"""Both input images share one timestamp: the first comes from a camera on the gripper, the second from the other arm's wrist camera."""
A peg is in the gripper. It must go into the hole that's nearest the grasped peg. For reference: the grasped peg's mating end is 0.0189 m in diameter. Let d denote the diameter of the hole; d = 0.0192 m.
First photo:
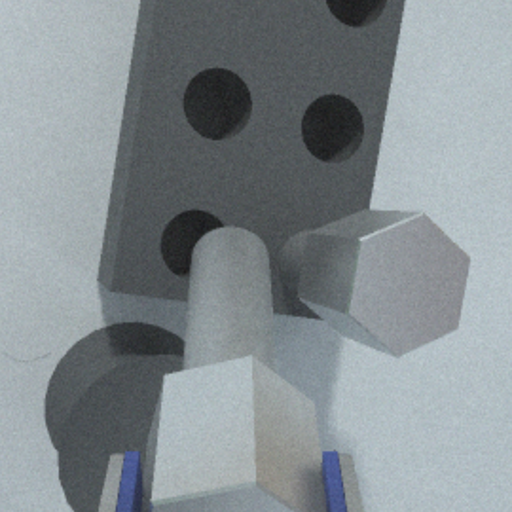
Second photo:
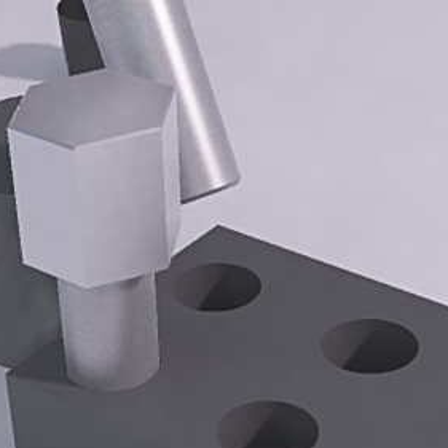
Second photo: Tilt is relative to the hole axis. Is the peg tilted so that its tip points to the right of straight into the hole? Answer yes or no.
yes
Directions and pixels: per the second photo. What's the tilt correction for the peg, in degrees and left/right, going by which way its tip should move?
16.6° left
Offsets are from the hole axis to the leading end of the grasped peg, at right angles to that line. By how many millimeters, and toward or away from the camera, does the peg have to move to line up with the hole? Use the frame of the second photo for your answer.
2 mm away from the camera.
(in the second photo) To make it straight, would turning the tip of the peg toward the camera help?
No
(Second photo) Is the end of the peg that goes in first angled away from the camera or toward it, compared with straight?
toward
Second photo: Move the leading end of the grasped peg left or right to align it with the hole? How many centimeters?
Right, 0.3 cm
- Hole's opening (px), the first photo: (195, 245)
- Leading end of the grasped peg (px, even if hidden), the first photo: (230, 258)
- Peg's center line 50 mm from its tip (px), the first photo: (229, 399)
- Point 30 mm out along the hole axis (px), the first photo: (226, 253)
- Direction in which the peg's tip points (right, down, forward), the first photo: [0.00, -0.55, 0.83]
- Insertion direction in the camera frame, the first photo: [-0.28, -0.10, 0.95]
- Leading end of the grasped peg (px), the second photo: (198, 198)
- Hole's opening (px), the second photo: (216, 287)
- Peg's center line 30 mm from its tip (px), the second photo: (151, 55)
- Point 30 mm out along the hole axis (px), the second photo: (212, 161)
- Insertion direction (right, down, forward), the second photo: [0.10, 0.77, 0.63]
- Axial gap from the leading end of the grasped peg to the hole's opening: 2.3 cm
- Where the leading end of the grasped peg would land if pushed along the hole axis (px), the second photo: (201, 292)
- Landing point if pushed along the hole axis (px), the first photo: (206, 251)
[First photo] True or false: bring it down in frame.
False
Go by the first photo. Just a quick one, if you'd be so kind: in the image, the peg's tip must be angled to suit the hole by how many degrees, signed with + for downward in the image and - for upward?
+27.8°
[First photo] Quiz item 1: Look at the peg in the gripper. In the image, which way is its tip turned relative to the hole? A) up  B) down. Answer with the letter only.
A
